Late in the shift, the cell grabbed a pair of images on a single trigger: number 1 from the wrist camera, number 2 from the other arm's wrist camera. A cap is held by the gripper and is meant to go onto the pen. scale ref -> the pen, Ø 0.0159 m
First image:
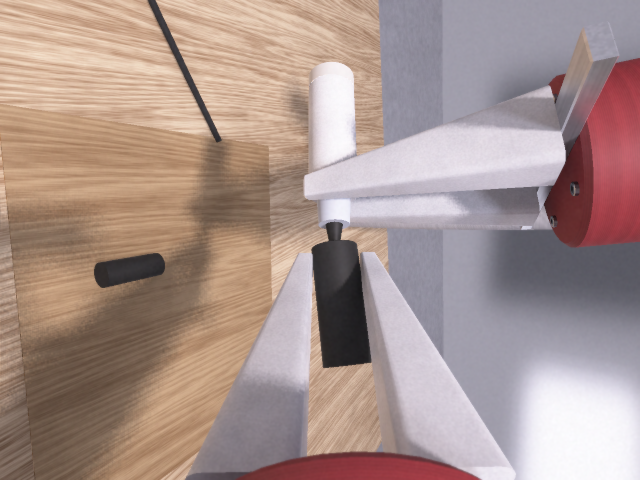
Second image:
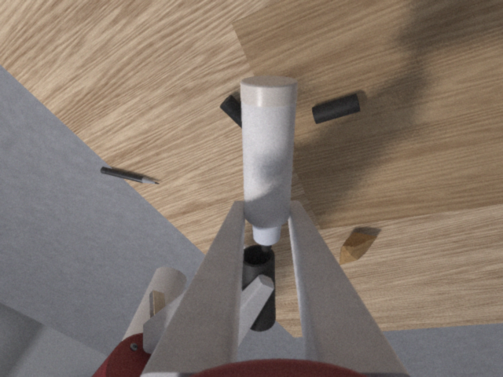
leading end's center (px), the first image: (334, 246)
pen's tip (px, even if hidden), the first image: (334, 244)
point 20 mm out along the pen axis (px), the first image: (335, 289)
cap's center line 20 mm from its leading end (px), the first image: (339, 292)
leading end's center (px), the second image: (257, 255)
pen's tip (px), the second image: (266, 249)
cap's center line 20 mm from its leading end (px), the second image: (258, 282)
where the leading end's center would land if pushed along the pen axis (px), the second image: (257, 251)
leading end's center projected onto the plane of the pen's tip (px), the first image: (334, 240)
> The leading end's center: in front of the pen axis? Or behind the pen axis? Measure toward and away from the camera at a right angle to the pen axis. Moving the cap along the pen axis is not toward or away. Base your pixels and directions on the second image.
in front
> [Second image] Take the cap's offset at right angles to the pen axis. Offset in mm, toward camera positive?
1 mm
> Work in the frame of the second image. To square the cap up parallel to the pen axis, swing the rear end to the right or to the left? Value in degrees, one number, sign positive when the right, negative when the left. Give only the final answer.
-2.0
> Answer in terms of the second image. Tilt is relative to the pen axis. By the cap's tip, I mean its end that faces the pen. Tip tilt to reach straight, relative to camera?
4.9° toward the camera.
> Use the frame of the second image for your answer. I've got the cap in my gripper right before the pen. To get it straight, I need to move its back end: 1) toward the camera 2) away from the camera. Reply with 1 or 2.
2
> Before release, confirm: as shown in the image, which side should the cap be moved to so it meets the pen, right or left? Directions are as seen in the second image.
Right
